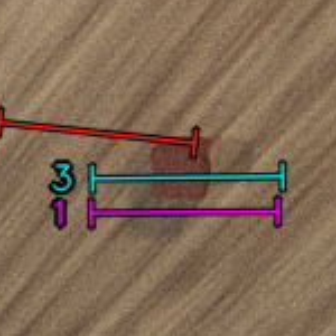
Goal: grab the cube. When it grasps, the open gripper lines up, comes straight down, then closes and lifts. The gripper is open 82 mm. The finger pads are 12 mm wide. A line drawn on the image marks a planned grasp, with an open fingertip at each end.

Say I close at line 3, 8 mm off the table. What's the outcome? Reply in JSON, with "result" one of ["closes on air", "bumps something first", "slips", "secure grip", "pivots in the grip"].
{"result": "secure grip"}
